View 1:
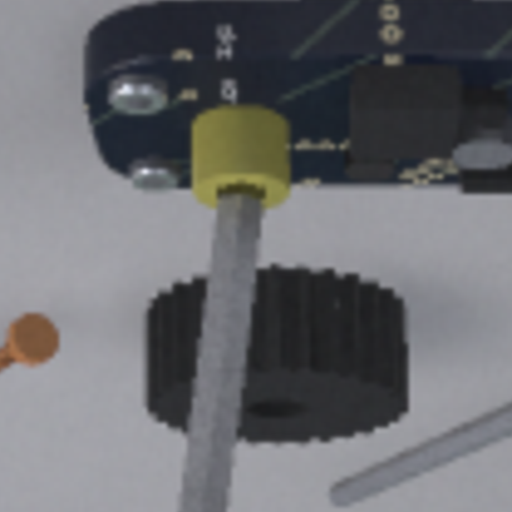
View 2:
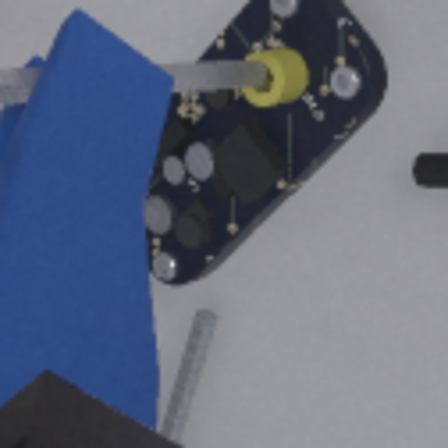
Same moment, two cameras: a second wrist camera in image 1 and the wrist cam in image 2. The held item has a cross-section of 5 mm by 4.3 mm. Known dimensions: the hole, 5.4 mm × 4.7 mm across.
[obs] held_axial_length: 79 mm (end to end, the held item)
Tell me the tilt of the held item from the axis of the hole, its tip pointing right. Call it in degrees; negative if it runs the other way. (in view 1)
7

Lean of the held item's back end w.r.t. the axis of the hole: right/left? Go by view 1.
Left

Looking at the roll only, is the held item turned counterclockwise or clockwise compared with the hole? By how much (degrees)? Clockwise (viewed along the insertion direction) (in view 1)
Hard to tell from this view: somewhere between 11 deg clockwise and 19 deg counterclockwise. I'd look again from closer, or from another side.

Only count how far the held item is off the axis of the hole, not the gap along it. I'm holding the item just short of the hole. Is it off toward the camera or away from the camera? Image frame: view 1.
It's off away from the camera.

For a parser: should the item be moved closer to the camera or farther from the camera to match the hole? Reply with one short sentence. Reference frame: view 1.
It should be moved closer to the camera.
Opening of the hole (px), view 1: (241, 193)
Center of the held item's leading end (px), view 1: (241, 202)
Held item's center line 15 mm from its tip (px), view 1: (223, 348)
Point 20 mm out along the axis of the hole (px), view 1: (244, 394)
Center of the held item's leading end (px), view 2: (256, 73)
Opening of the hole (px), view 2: (261, 78)
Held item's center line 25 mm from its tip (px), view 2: (171, 78)
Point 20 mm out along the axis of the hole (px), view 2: (184, 91)
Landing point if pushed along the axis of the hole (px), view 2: (257, 73)
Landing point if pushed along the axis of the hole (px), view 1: (240, 198)
